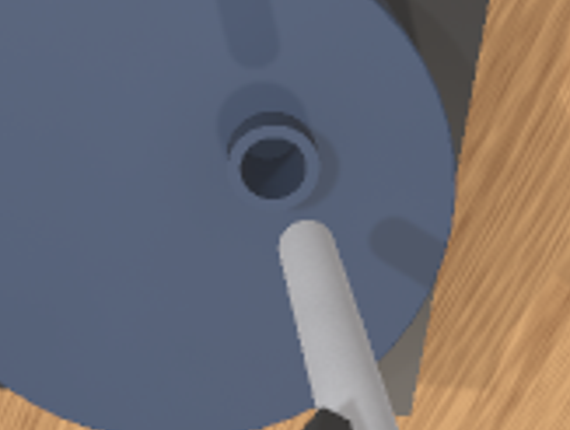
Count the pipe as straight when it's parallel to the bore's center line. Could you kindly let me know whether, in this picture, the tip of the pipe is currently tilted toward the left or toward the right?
The tip is tilted toward the left.
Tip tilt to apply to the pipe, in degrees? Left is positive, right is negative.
-3°
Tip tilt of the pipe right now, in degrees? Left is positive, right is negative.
+3°
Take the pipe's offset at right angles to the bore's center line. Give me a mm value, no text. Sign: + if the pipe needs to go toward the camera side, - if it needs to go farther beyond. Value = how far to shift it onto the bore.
4.2
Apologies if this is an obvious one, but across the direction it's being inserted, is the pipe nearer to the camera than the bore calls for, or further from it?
further
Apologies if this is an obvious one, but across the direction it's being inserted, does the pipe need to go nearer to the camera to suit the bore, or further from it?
nearer
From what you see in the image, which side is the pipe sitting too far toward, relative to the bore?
The right
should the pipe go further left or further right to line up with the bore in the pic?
further left
